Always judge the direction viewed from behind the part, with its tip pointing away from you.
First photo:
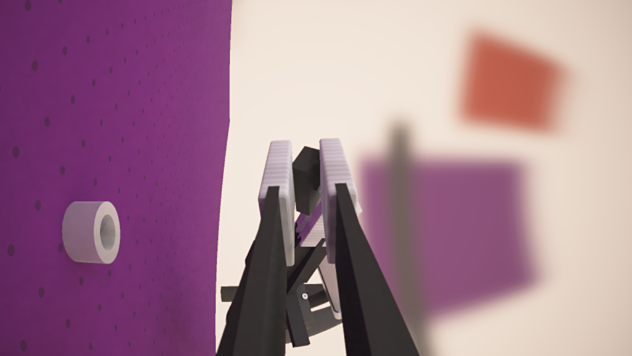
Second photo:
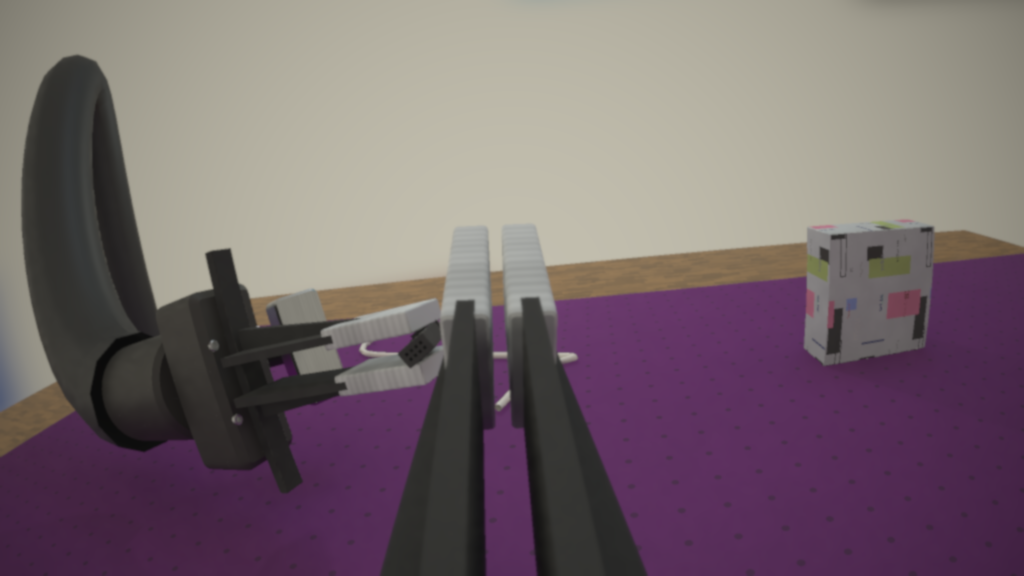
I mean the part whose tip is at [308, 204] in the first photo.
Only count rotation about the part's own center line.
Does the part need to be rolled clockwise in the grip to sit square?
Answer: no
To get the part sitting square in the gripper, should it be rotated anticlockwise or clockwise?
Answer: anticlockwise
